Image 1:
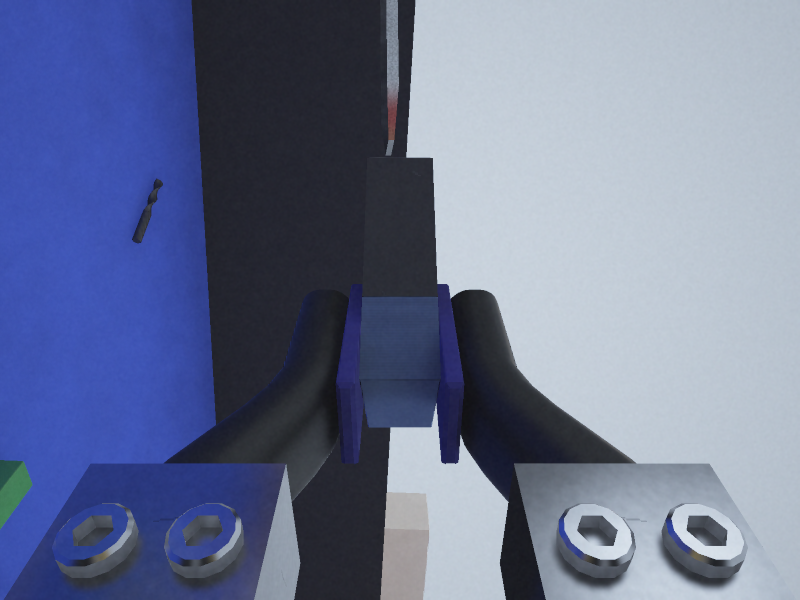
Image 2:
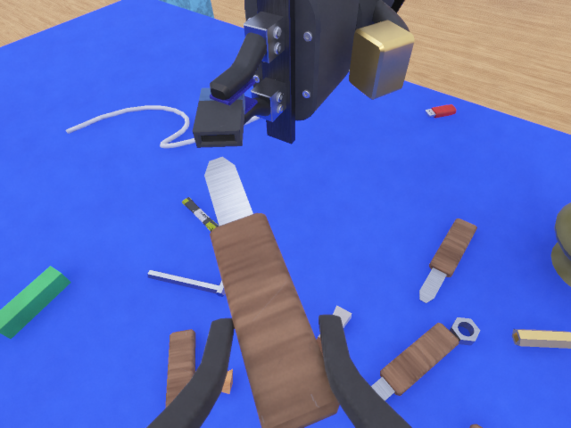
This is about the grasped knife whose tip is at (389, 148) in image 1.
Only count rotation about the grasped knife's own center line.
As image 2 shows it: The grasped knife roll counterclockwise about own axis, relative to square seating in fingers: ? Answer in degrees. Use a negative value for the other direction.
6
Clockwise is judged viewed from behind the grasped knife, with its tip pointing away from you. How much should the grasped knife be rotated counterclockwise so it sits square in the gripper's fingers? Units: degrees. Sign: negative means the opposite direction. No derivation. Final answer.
-6
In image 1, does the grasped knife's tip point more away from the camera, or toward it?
Toward
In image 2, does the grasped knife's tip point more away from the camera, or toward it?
Away
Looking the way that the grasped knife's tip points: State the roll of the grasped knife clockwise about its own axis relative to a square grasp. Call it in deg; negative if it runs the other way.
-6
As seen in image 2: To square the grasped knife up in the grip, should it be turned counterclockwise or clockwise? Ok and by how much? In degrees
Clockwise, 6°
